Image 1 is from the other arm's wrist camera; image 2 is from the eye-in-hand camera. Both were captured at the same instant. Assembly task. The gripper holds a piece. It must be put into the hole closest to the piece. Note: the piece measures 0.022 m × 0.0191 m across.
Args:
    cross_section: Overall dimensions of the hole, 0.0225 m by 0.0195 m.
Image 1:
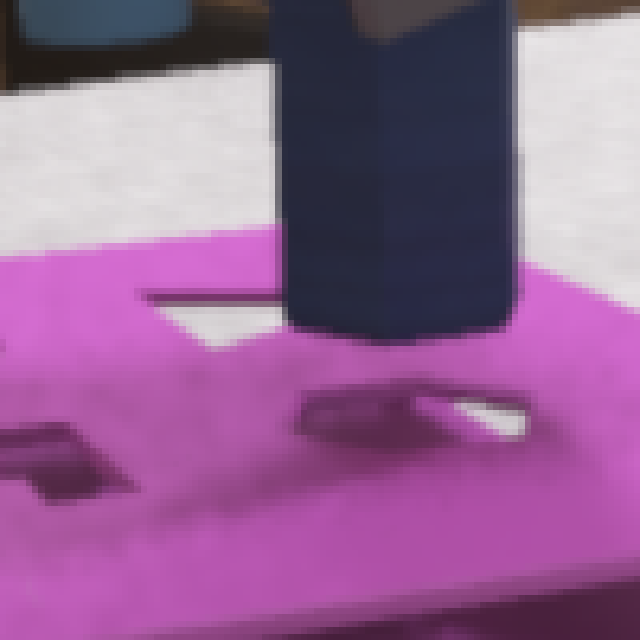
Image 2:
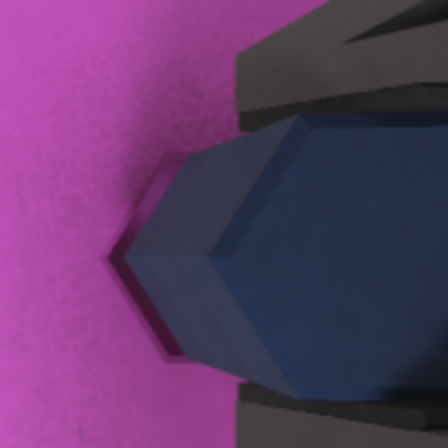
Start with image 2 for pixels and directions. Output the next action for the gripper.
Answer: It's lined up and straight, so guide it straight in.
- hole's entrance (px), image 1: [408, 411]
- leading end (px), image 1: [404, 317]
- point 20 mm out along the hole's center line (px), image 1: [401, 180]
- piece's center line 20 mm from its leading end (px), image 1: [396, 83]
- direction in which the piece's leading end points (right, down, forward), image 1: [0.05, 0.98, 0.19]
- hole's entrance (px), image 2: [232, 257]
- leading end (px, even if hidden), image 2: [251, 256]
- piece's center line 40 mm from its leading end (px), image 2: [367, 256]
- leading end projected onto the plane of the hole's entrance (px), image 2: [234, 256]
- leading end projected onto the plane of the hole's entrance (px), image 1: [407, 412]
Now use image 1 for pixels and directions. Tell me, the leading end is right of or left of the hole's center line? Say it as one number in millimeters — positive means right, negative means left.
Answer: 0
